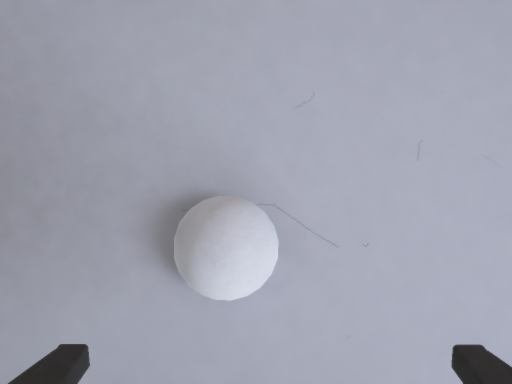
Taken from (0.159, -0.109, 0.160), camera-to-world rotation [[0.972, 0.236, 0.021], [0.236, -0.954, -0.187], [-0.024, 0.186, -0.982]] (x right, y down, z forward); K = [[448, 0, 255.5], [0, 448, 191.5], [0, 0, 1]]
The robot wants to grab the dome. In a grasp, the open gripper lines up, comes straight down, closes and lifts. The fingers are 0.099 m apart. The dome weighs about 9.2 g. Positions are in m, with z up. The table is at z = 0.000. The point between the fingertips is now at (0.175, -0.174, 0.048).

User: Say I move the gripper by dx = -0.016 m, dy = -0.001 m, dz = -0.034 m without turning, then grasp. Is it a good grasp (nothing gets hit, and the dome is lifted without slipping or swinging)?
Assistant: No
